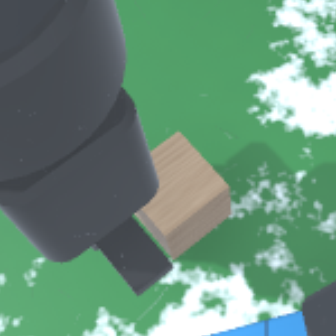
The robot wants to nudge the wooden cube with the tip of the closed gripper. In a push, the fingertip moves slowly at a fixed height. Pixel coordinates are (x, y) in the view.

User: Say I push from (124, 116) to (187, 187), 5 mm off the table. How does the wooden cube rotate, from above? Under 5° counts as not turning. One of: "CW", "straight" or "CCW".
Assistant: CW
